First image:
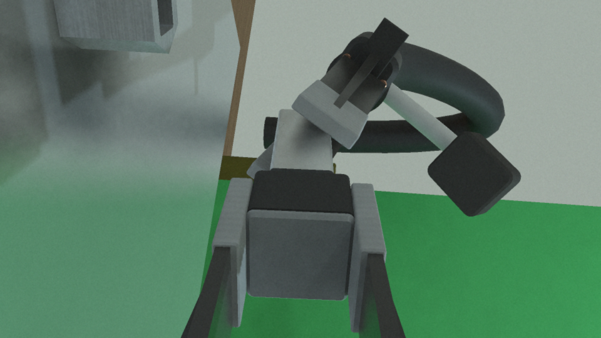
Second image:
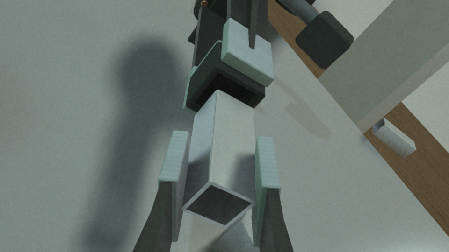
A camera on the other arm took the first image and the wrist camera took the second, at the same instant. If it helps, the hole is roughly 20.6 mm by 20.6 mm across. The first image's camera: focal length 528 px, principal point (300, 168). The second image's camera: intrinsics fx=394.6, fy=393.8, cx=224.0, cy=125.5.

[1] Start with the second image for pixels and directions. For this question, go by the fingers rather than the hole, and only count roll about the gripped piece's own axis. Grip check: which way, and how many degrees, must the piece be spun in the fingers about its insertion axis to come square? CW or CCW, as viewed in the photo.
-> CCW 31°
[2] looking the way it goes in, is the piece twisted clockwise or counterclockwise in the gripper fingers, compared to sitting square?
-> clockwise
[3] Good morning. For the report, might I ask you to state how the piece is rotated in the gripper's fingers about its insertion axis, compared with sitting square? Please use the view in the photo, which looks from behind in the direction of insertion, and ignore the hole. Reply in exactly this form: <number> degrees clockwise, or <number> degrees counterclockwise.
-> 31 degrees clockwise
